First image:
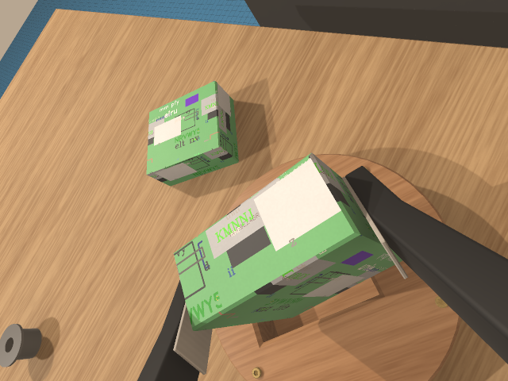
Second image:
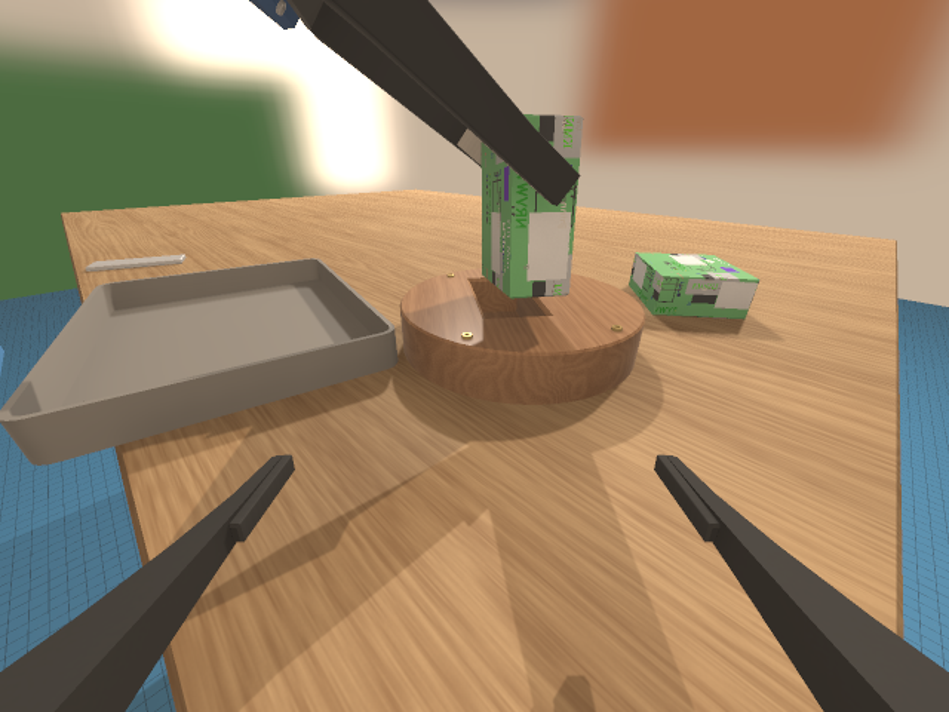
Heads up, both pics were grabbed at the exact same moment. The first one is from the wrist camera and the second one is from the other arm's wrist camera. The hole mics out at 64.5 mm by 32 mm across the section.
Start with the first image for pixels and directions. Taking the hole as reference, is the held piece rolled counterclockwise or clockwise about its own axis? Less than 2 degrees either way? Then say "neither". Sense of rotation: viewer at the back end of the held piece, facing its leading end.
Counterclockwise
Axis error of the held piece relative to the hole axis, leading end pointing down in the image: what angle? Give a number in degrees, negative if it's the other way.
-5
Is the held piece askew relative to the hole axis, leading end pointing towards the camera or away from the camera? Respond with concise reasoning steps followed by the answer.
If it were straight, the held piece would be seen about 16° from end-on
It's seen about 21° from end-on
Its back end leans 21 - 16 = 5° away from the camera, so its leading end points towards the camera
So: Towards
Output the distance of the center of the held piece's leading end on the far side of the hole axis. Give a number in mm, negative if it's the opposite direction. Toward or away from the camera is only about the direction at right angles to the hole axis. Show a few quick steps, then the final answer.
The first image: leading end at (332, 262), hole at (304, 288)
The second image: leading end at (519, 284), hole at (504, 294)
Let g be the gap along the axis, d the offset away from the first image's camera, and s the offset downward in the first image
s ≈ -16.0 mm
In the first image it looks -11.3 mm out along the axis: 0.33 g + 0.93 d + 0.13 s = -11.3
In the second image it looks 5.1 mm out along the axis: 0.95 g + 0.29 d + 0.15 s = 5.1
Solving: g = 12.2 mm, d = -14.3 mm
So: -14.3
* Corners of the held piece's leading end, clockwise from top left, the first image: (274, 266), (372, 206), (405, 257), (294, 314)
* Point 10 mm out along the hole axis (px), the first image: (297, 287)
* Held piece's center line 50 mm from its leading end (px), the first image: (279, 251)
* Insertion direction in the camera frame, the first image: [0.46, 0.32, 0.83]
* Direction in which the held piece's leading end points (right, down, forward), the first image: [0.56, 0.25, 0.79]
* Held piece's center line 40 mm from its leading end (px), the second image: (522, 200)
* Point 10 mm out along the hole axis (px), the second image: (505, 277)
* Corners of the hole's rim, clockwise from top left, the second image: (469, 278), (518, 277), (548, 314), (485, 317)
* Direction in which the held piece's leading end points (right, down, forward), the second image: [0.01, 0.93, 0.37]
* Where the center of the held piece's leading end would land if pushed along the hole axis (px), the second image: (518, 307)
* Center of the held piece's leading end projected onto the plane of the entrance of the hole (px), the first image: (338, 265)
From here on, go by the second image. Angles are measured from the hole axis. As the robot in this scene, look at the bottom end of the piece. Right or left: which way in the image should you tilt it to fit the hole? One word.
left
